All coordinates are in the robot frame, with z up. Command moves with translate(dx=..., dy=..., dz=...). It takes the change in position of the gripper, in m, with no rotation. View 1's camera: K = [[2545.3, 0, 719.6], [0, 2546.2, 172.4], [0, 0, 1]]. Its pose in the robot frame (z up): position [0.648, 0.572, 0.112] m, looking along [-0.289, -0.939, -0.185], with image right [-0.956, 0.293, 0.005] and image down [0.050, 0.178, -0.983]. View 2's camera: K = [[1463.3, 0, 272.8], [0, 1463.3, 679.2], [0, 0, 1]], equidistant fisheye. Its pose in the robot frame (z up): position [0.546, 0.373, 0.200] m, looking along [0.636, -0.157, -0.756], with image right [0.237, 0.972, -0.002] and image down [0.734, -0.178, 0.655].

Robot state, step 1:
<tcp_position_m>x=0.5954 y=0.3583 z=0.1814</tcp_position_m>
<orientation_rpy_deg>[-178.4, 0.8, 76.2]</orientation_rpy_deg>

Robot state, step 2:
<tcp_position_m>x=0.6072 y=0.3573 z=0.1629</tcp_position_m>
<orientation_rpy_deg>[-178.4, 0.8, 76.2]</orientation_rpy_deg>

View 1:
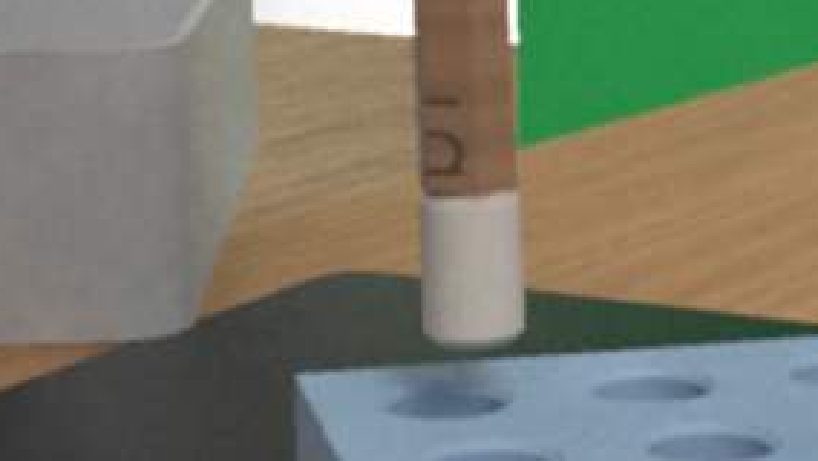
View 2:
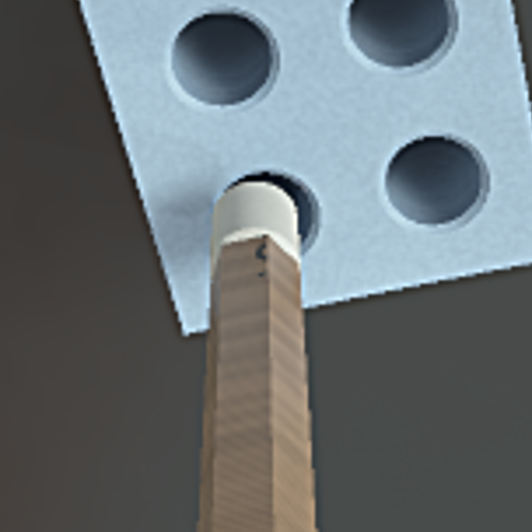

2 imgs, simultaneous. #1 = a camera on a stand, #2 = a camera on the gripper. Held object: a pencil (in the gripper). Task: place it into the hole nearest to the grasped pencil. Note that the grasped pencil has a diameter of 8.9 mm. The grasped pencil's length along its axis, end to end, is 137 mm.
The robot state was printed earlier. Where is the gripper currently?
x=0.6072 y=0.3573 z=0.1629
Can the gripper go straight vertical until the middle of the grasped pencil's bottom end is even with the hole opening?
translate(dx=0.0000, dy=0.0000, dz=-0.0052)
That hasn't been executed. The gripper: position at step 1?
x=0.5954 y=0.3583 z=0.1814
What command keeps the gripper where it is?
translate(dx=0.0000, dy=0.0000, dz=0.0000)
